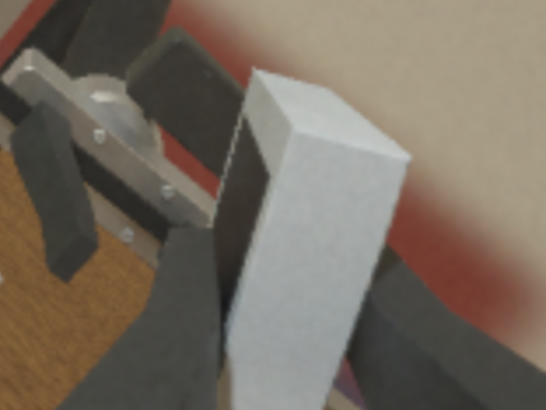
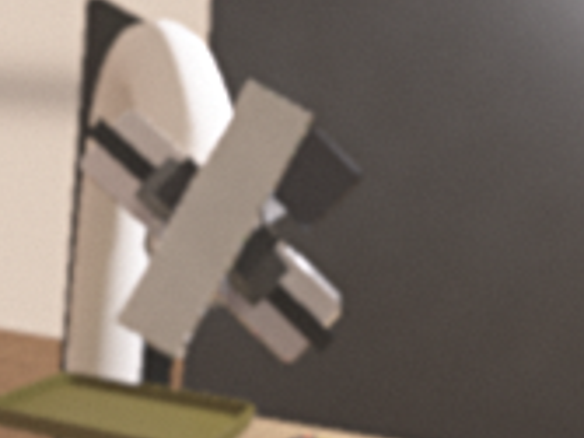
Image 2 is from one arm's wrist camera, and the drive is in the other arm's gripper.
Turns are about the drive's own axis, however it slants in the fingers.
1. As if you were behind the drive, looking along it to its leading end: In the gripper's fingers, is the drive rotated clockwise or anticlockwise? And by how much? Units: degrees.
Clockwise, 13.2°
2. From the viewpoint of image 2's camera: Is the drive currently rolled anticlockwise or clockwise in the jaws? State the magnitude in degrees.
Anticlockwise, 13.2°
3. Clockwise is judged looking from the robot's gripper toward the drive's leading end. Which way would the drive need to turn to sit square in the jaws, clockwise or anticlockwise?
Anticlockwise
